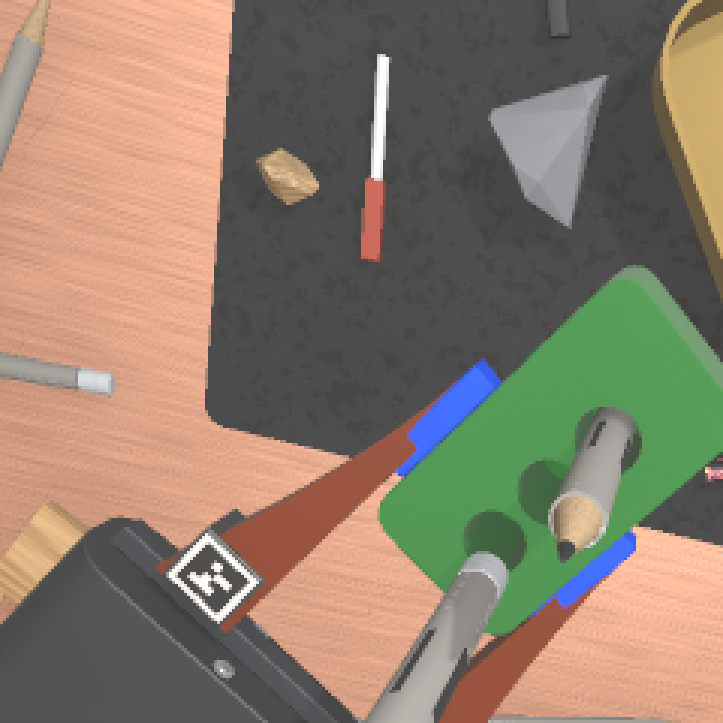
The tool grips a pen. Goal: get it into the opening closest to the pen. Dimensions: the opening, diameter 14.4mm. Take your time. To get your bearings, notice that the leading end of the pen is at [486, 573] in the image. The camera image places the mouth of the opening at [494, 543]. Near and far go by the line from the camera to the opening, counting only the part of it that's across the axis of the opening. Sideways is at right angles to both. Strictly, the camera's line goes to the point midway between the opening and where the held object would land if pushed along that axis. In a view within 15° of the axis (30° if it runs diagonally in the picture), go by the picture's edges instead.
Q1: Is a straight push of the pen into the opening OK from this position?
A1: Yes. It's lined up and straight, so push it straight in.

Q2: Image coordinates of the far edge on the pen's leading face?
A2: [477, 588]

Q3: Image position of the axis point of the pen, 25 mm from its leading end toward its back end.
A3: [463, 613]

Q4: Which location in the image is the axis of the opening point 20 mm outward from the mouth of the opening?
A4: [478, 569]

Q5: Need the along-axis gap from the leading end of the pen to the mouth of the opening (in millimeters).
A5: 23.4

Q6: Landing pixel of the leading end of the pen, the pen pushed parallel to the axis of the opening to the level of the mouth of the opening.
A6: [503, 542]
